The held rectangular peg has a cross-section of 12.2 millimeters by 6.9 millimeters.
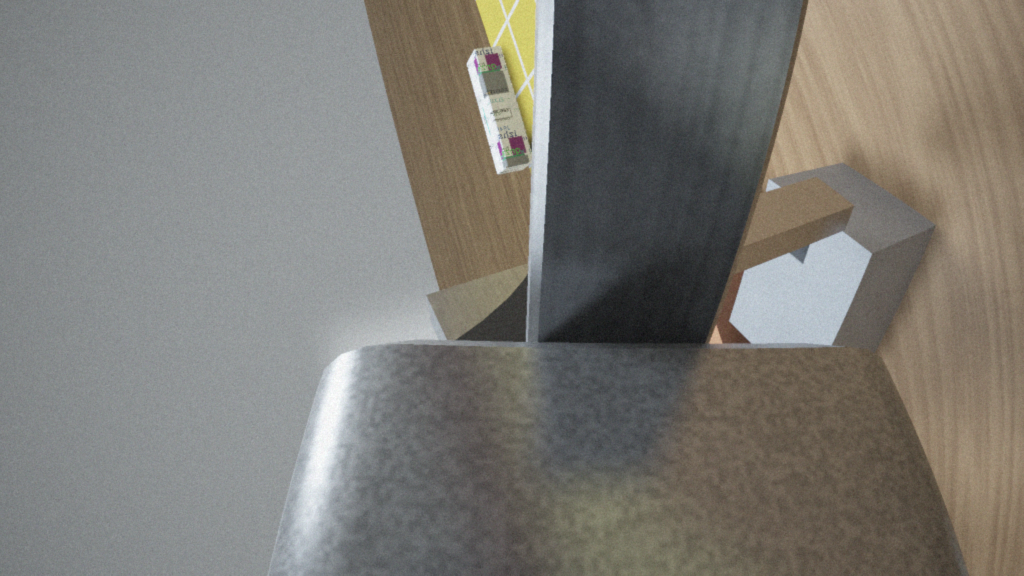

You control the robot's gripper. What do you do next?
Twist the held rectangular peg 3° counterclockwise, as seen from its rear end. Shift the held rectangular peg 5.1 mm down in the image and 24.5 mm farther from the camera. Then slide it straight in.
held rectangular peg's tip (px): (830, 203)
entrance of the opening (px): (789, 237)
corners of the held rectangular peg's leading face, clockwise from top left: (816, 176), (854, 205), (844, 230), (808, 201)
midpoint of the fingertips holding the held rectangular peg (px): (551, 286)
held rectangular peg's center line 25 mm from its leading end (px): (757, 228)
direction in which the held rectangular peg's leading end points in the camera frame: [0.92, -0.29, 0.27]
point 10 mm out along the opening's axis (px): (765, 245)
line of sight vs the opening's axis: 44°
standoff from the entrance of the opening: 8.2 mm
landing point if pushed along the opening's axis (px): (850, 197)
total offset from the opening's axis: 25.0 mm
